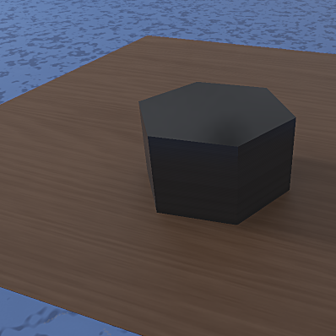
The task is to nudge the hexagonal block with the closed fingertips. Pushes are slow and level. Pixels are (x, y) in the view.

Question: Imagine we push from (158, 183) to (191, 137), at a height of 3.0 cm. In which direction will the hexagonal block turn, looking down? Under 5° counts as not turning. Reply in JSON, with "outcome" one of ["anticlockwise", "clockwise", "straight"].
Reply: {"outcome": "clockwise"}
